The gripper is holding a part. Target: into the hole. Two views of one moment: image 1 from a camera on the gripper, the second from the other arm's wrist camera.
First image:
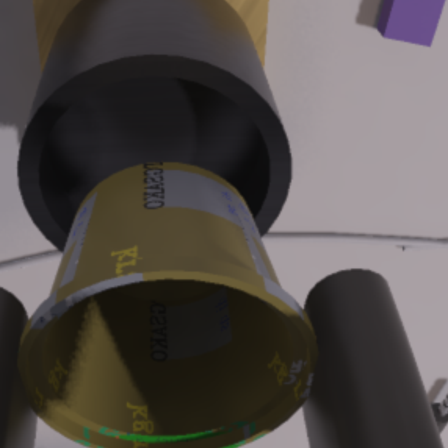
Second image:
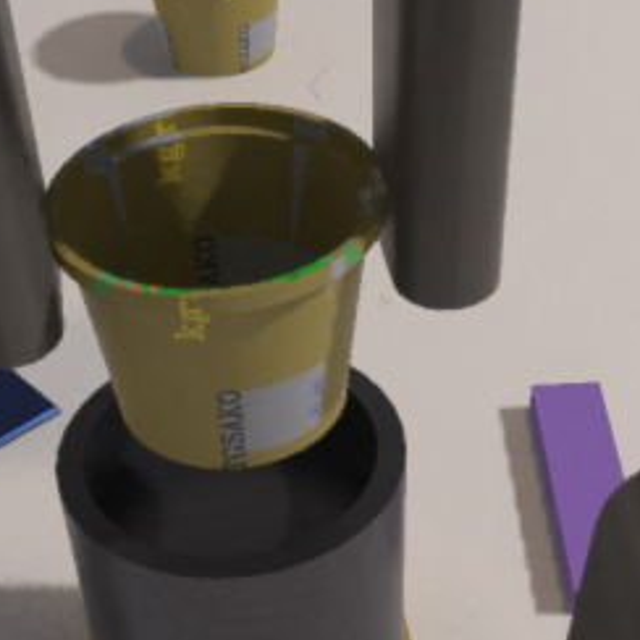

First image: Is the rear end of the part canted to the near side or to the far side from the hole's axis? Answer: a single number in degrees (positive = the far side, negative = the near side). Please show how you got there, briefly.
If it were straight, the part would be seen about 40° from end-on
It's seen about 40° from end-on
Its rear end leans 40 - 40 = 0°
Answer: 0
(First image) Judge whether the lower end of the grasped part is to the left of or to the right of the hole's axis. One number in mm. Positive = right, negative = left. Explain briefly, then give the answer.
Leading end at [163, 237], hole at [154, 180]
Gap along the axis ≈ 10.2 mm
Pushed straight in, it lands at [161, 193]
Its miss has a component of 6.5 px right
Scale that way ≈ 6.96 px/mm
Offset = 6.5 / 6.96 = 0.9 mm
Answer: +0.9
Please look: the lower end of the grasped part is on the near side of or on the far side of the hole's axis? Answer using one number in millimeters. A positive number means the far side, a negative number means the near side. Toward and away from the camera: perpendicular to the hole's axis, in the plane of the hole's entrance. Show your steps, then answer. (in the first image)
The first image: leading end at [163, 237], hole at [154, 180]
The second image: leading end at [233, 391], hole at [229, 449]
Let g be the gap along the axis, d the offset away from the first image's camera, and s the offset to the right in the first image
s ≈ 0.9 mm
In the first image it looks 7.6 mm out along the axis: 0.57 g + 0.82 d - 0.01 s = 7.6
In the second image it looks 6.1 mm out along the axis: 0.74 g - 0.67 d + 0.02 s = 6.1
Solving: g = 10.2 mm, d = 2.2 mm
Answer: +2.2
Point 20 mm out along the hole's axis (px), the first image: [157, 275]
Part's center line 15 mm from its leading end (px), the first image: [166, 319]
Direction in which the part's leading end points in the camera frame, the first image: [-0.04, -0.73, 0.68]
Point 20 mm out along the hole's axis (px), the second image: [214, 304]
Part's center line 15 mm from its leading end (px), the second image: [221, 273]
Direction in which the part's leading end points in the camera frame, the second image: [0.08, 0.67, 0.73]
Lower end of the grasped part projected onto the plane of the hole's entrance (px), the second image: [240, 461]
